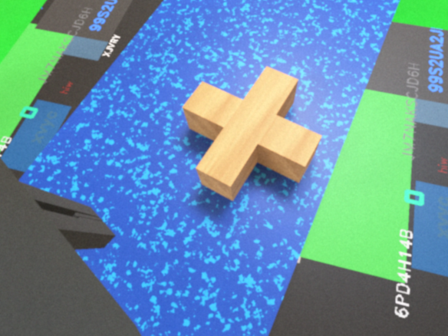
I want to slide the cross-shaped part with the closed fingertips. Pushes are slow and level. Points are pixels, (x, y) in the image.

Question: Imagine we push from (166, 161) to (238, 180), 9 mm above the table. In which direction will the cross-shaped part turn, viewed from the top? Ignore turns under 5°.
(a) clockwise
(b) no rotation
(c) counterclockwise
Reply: c
